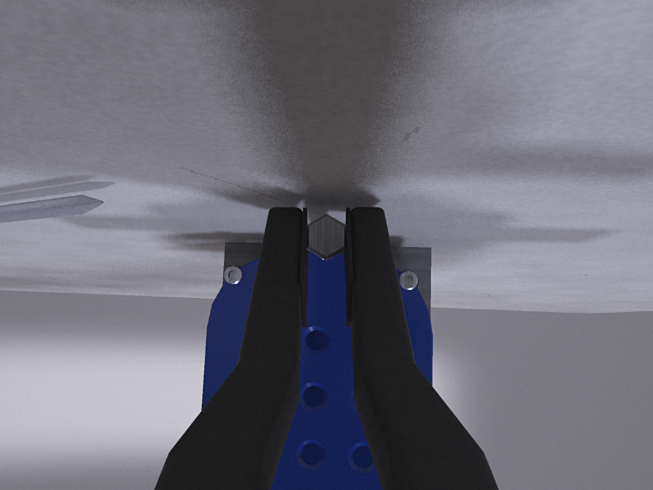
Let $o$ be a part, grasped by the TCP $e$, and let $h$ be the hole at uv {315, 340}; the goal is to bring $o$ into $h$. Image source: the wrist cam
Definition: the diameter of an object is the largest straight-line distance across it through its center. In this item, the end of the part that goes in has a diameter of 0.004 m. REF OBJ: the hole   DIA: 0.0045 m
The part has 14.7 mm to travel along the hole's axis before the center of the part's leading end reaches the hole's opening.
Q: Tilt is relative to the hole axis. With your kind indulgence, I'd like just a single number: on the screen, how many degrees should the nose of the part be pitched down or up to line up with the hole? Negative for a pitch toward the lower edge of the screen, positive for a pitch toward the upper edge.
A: -3°
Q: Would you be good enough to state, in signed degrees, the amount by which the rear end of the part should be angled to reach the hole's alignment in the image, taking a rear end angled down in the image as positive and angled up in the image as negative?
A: -3°
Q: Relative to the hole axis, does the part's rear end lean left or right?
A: Right
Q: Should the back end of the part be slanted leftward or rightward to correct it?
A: It should be slanted leftward.
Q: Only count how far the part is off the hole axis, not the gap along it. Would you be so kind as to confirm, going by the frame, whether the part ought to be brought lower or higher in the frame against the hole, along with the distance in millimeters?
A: Lower, 18 mm
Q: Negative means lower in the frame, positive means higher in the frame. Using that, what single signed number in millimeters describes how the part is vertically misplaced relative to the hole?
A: +18 mm
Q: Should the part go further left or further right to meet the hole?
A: left
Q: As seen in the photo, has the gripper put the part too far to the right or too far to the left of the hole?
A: It has put it too far to the right.
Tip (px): [326, 250]
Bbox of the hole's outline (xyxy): [305, 330, 325, 351]
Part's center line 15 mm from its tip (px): [326, 242]
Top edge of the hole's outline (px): [315, 330]
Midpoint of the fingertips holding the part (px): [326, 232]
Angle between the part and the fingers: 51°
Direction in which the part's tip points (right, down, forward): [0.00, 0.10, 0.99]
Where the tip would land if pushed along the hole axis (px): [331, 259]
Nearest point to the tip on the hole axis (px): [308, 342]
